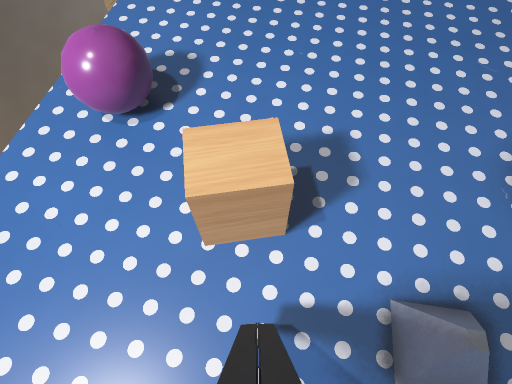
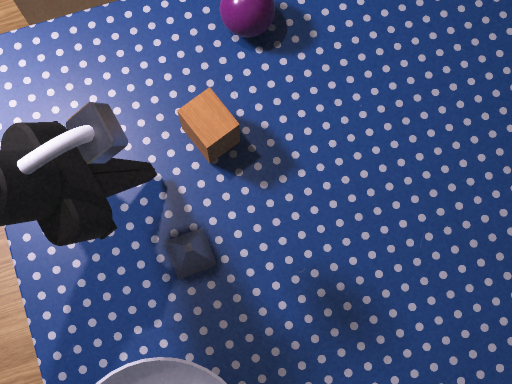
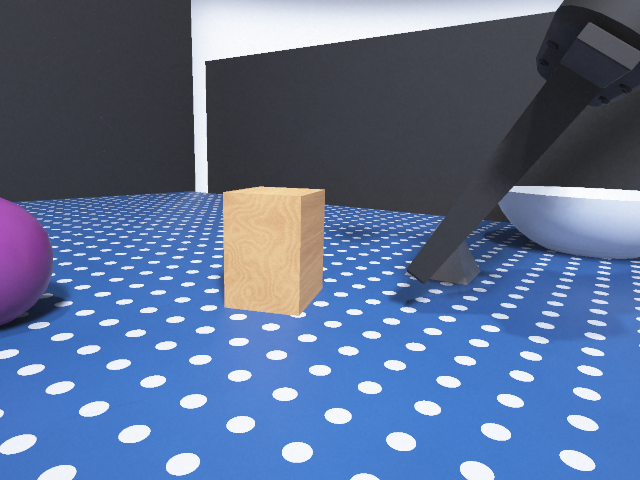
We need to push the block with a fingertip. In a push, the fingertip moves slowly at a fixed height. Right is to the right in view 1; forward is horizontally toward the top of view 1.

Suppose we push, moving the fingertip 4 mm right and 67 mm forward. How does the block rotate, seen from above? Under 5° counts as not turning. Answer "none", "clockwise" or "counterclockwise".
counterclockwise

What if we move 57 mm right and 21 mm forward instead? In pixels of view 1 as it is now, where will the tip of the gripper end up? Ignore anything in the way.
(368, 288)

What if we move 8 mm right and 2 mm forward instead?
(274, 329)
